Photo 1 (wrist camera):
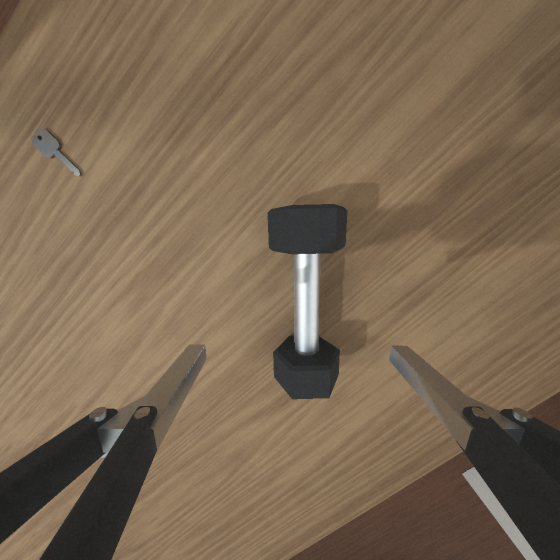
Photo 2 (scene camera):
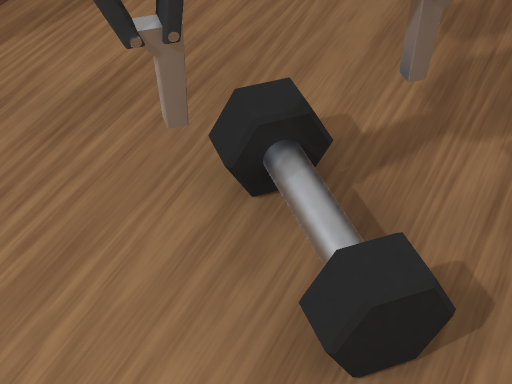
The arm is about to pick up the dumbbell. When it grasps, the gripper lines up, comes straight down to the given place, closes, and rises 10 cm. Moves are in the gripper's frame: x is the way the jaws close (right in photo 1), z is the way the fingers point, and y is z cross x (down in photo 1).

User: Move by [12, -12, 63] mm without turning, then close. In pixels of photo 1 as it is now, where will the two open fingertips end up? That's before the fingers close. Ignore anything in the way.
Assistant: [243, 296] and [367, 297]

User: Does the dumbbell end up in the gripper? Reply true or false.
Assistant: false
